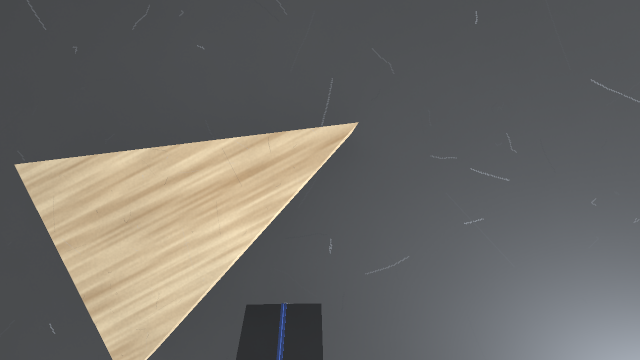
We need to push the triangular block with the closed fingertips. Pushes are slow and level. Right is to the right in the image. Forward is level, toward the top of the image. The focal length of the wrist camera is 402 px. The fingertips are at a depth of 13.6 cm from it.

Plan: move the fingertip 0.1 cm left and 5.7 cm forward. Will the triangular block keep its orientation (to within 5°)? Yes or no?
No
